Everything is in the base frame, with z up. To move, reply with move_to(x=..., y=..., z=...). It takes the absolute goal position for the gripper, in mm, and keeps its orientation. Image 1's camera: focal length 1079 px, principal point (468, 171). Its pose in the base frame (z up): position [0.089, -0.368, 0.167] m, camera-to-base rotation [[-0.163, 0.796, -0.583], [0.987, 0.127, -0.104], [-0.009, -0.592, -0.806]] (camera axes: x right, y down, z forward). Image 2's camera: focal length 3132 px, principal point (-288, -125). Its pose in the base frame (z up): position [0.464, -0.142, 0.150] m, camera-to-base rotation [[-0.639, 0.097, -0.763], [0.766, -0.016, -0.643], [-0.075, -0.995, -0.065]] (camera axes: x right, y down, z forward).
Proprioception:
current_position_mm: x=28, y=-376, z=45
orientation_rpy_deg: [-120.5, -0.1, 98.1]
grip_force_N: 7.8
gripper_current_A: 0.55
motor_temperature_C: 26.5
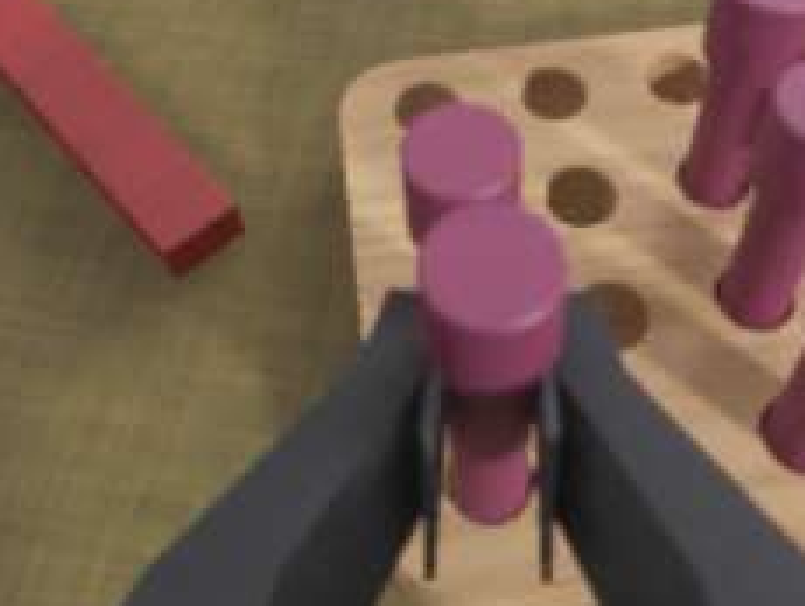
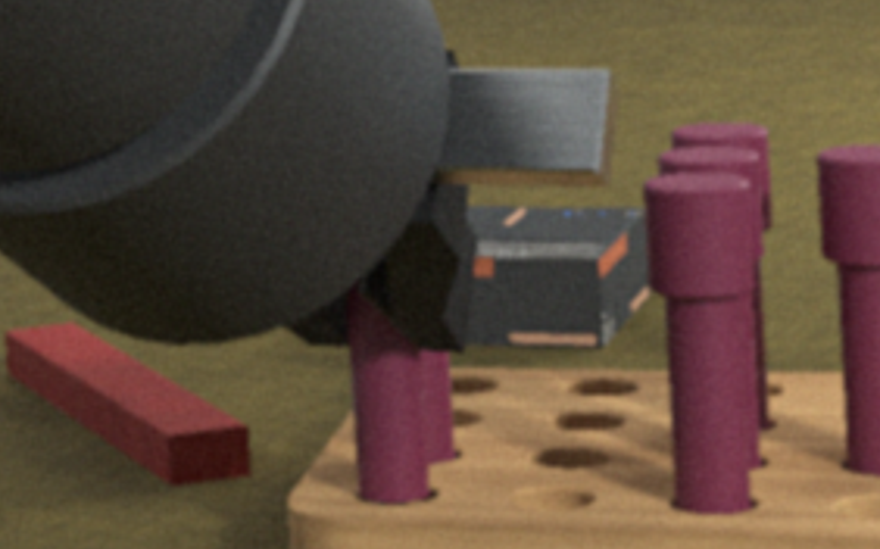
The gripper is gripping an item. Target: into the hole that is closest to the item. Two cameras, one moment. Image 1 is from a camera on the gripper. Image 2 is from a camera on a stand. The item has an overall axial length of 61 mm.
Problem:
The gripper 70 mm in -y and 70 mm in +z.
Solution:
move_to(x=28, y=-446, z=115)
